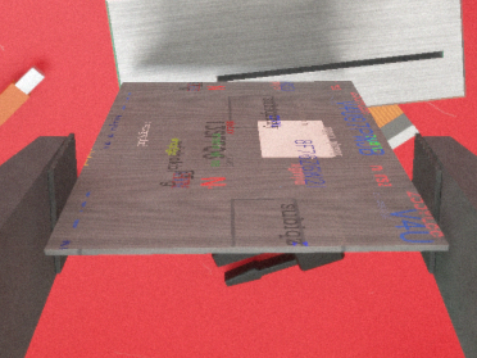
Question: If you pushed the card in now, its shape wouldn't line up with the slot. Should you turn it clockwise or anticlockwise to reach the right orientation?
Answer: Turn it anticlockwise.
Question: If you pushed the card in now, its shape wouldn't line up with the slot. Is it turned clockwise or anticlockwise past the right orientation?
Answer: It's turned clockwise past it.
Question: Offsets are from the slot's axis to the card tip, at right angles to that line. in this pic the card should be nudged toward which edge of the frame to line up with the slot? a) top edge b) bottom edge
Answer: a
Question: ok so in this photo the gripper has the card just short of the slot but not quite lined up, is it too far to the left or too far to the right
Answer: too far to the left
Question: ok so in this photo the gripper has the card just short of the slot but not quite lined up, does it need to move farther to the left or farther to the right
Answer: farther to the right
